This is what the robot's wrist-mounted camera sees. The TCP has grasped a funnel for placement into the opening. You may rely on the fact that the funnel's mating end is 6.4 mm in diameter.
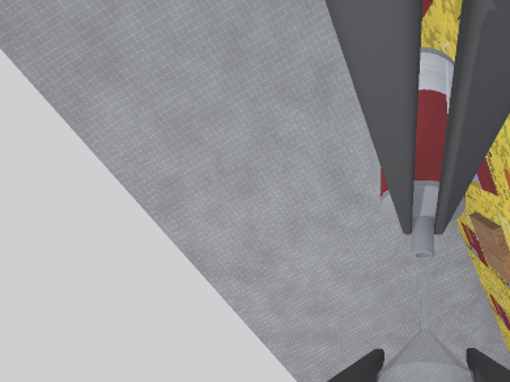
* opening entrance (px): [422, 255]
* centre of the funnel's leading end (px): [424, 289]
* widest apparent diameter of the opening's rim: 15 px
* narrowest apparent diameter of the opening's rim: 5 px
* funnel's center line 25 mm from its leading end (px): [424, 327]
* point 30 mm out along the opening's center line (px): [423, 310]
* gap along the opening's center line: 17.0 mm
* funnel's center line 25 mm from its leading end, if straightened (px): [424, 335]
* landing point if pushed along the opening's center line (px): [423, 260]
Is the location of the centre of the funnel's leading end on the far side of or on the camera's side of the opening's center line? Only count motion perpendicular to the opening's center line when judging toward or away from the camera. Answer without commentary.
far side
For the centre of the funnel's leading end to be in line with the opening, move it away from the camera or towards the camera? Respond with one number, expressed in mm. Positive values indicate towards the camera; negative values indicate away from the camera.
+8.2
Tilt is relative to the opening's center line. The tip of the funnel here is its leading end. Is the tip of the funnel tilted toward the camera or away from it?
away
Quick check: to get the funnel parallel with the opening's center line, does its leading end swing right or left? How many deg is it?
0°
